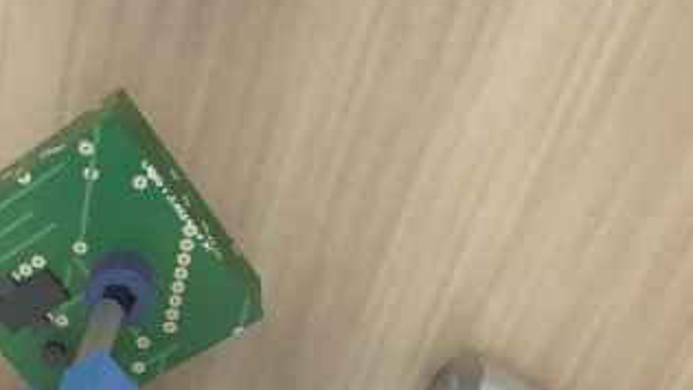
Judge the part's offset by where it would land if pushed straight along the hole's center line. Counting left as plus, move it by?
-1 mm

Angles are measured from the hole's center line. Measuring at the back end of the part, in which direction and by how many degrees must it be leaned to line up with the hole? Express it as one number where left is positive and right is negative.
-4.7°

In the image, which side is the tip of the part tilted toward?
Right

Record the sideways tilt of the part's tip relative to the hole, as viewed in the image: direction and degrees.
Right, 4.7°

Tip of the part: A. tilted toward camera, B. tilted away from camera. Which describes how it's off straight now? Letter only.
A

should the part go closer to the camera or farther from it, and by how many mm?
closer to the camera, 2 mm

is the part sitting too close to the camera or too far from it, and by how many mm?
too far from the camera, 2 mm

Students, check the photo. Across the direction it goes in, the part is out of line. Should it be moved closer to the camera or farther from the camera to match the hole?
Closer
